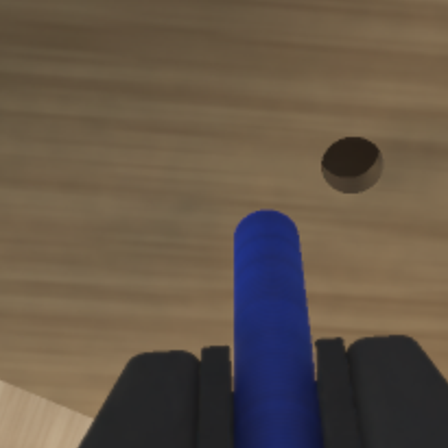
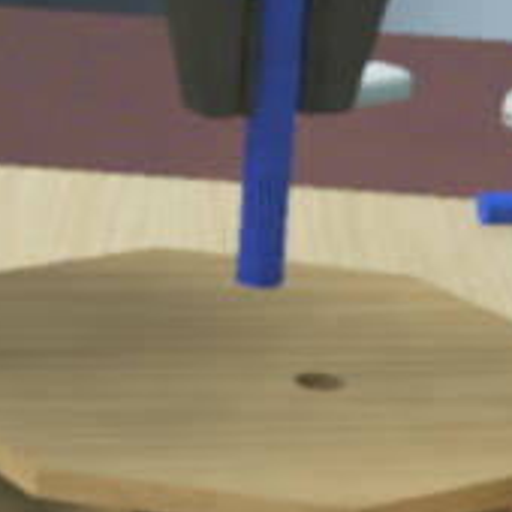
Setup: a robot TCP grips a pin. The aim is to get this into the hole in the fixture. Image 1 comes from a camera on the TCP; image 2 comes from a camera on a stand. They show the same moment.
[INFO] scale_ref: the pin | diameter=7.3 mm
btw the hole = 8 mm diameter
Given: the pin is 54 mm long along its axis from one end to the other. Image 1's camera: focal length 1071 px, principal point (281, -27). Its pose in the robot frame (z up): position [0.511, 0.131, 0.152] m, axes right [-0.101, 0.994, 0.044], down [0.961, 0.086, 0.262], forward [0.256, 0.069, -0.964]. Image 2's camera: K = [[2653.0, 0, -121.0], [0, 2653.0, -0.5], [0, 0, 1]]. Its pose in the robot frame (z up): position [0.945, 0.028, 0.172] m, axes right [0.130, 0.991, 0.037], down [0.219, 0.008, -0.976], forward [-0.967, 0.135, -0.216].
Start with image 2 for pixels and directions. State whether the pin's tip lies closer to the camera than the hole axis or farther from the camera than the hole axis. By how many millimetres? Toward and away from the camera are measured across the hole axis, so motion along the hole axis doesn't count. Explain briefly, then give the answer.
Image 2: tip at (259, 281), hole at (319, 381)
Image 1: tip at (266, 239), hole at (352, 165)
Let g be the gap along the axis, d the offset away from image 2's camera, and s the offset to the right in image 2
s ≈ -10.2 mm
In image 2 it looks 14.2 mm out along the axis: 0.94 g + 0.34 d = 14.2
In image 1 it looks 5.7 mm out along the axis: 0.44 g - 0.72 d + 0.54 s = 5.7
Solving: g = 17.0 mm, d = -5.2 mm
=> 5.2 mm closer
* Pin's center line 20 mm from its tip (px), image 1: (272, 346)
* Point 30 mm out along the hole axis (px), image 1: (384, 295)
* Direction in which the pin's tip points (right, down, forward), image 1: [-0.04, -0.26, 0.96]
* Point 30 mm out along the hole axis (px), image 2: (333, 195)
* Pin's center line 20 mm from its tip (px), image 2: (268, 154)
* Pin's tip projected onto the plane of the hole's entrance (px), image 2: (251, 386)
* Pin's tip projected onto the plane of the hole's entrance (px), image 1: (262, 172)
